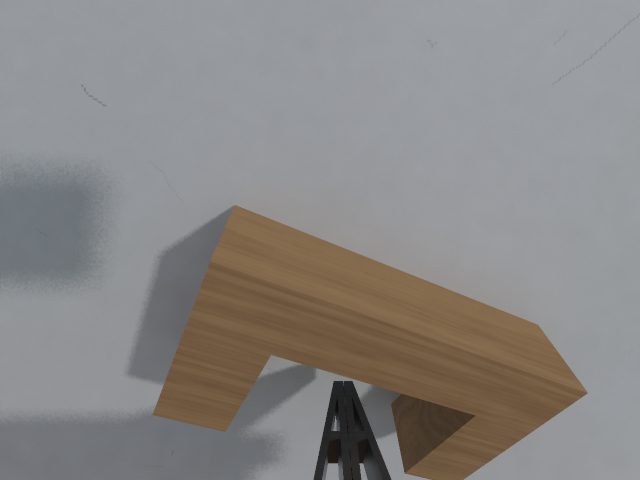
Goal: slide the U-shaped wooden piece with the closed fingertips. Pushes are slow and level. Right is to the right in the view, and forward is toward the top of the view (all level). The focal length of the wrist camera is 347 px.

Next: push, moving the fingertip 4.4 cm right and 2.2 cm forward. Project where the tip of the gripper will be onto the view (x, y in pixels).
(495, 340)

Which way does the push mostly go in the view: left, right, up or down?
right

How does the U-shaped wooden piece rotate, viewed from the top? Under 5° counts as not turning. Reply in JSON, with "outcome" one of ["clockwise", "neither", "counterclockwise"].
{"outcome": "counterclockwise"}
